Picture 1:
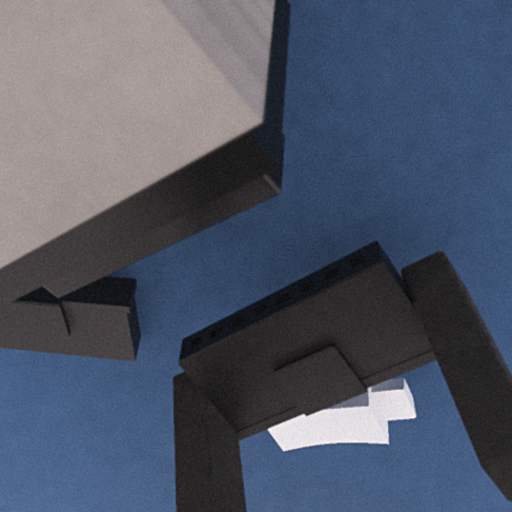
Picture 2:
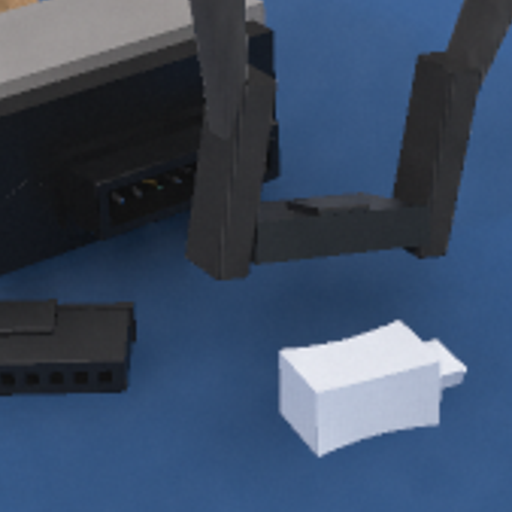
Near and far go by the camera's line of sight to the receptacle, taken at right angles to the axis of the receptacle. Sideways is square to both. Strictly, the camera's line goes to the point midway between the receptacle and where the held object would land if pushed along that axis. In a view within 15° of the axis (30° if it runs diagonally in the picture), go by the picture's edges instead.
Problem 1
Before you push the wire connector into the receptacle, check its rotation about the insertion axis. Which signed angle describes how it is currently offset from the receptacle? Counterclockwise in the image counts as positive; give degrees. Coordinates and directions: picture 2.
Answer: -12.4°

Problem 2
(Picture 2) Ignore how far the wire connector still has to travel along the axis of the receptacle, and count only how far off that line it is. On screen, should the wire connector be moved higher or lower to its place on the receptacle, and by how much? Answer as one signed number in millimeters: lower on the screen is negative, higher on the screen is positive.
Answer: -2 mm

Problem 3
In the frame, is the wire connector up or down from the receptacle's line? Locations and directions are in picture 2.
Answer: It's up from the line in the frame.

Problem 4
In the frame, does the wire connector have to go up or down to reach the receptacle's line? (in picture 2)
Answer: It has to go down in the frame.

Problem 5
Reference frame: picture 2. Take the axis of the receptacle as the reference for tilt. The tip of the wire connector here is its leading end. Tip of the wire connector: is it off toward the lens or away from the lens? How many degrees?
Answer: Away from the lens, 8.4°

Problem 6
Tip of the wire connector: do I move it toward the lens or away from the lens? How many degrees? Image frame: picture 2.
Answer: Toward the lens, 8.4°

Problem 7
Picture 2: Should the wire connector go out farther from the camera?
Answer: No

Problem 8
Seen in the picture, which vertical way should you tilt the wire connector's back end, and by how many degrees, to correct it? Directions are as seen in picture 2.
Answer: Down, 9.9°

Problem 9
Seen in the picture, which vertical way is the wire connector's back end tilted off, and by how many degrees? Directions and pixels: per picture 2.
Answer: Up, 9.9°

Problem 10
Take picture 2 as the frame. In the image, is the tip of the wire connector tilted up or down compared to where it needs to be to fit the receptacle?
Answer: down
